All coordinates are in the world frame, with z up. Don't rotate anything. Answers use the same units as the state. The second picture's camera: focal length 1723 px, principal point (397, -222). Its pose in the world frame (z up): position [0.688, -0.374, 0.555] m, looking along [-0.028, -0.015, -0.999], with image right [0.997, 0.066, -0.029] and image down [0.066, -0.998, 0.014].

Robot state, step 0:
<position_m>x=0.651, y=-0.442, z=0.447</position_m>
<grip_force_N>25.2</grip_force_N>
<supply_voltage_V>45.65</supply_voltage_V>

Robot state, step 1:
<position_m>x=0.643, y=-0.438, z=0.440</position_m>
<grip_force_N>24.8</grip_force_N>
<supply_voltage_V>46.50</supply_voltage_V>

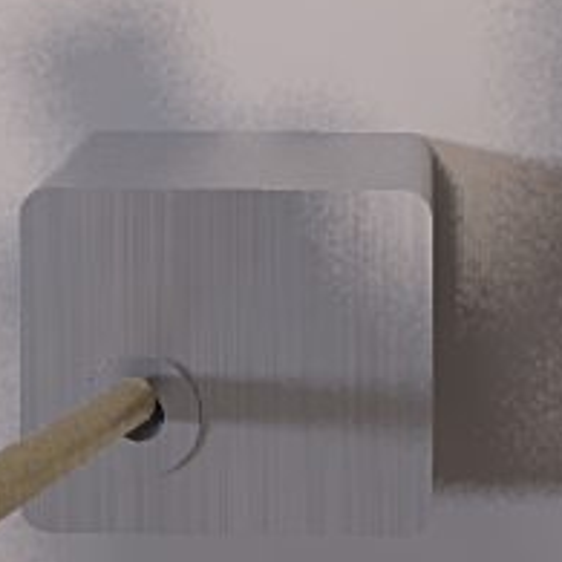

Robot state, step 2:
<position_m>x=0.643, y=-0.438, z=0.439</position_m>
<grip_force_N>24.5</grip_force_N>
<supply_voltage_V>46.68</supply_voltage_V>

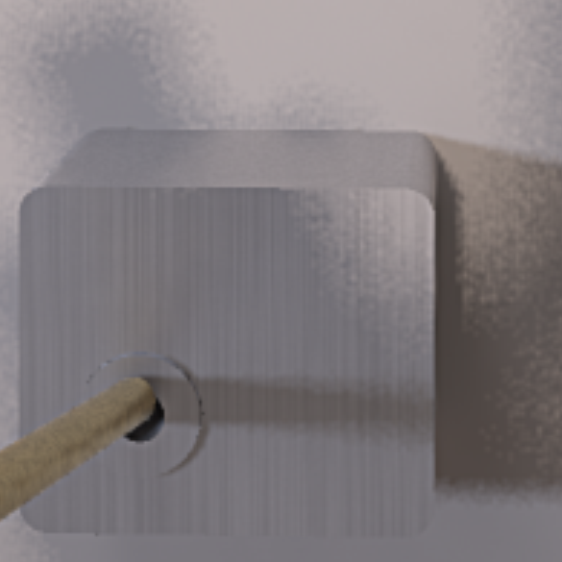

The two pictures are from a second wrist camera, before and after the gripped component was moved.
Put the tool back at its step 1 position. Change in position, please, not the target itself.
x=0.000, y=0.000, z=0.001

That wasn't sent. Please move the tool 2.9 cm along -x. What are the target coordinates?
x=0.614, y=-0.438, z=0.439
